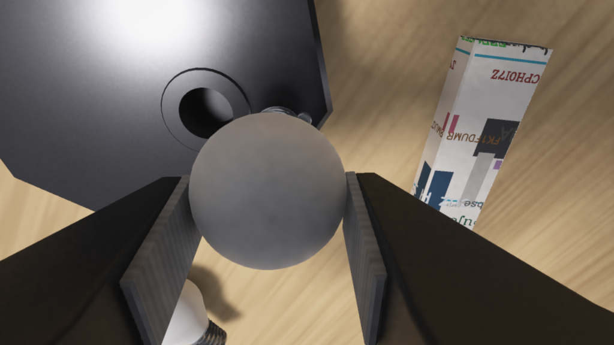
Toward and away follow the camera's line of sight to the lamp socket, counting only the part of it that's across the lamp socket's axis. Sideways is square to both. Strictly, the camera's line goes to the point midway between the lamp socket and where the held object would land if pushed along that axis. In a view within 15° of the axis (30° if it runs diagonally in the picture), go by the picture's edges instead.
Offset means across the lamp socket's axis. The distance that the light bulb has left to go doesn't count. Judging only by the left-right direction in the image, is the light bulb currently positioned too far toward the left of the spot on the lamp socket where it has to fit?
No
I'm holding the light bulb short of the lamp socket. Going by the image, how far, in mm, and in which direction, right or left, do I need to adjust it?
19.0 mm, left
